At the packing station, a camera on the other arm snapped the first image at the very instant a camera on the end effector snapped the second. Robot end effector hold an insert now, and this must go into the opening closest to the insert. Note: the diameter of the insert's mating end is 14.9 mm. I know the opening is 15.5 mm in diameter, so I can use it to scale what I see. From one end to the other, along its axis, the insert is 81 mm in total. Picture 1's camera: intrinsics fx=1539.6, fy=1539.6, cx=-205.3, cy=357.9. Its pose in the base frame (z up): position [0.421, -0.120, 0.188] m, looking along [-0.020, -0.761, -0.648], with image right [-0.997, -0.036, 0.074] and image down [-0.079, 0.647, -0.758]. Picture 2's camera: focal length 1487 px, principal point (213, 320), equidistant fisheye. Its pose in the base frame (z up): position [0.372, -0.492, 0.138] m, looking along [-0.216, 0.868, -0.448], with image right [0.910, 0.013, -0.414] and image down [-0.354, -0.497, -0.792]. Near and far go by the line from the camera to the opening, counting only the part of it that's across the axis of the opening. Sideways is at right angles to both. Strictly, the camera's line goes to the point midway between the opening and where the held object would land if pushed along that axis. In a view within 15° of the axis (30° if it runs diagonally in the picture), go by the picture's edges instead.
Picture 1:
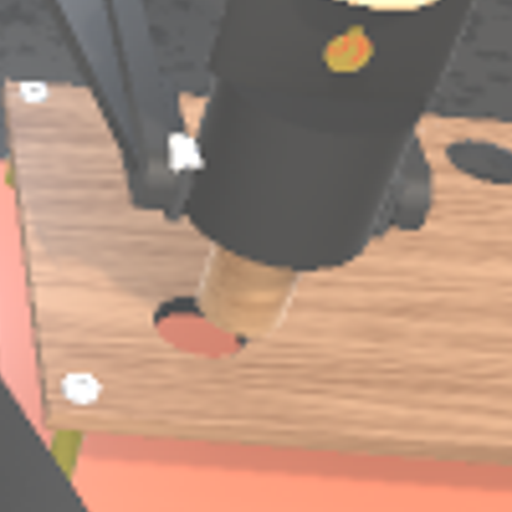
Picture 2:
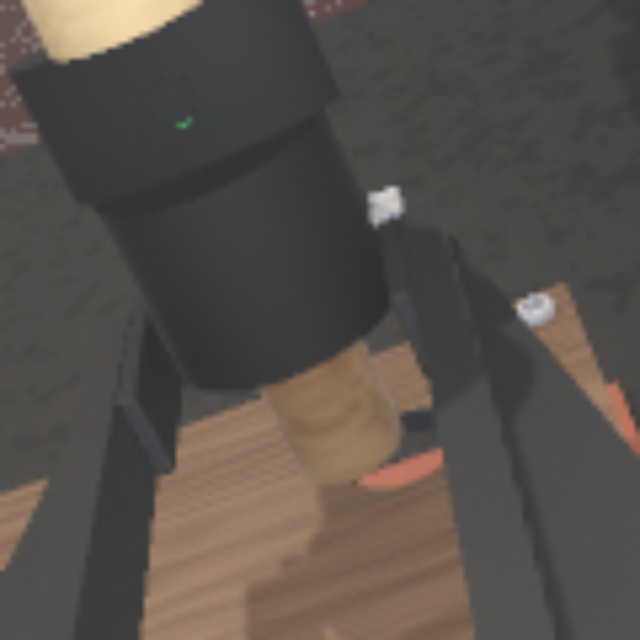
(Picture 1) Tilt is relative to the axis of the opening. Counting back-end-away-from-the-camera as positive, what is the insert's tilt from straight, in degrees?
-3 degrees

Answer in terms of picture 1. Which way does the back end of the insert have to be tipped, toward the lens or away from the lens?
Away from the lens

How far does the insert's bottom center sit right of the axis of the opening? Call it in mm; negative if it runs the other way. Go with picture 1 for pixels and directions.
5.2

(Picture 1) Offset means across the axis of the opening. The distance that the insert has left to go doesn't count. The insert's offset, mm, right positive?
5.2 mm

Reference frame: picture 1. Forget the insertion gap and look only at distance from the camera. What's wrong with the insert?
Too far from the camera.

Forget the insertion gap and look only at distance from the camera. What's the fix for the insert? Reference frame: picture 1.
Move it toward the camera.

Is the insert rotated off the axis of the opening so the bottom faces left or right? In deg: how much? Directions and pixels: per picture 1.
1° left
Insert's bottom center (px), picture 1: (239, 308)
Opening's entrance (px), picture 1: (200, 326)
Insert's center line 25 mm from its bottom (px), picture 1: (281, 192)
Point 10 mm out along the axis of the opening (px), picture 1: (215, 280)
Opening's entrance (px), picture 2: (401, 447)
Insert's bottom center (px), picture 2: (351, 450)
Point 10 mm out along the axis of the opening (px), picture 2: (375, 390)
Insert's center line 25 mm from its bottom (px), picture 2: (277, 296)
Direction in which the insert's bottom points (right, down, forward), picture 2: [0.41, 0.82, 0.41]
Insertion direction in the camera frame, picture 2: [0.41, 0.79, 0.45]
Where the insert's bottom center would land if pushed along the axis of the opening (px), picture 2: (360, 469)
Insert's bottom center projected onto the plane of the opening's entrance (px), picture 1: (234, 323)
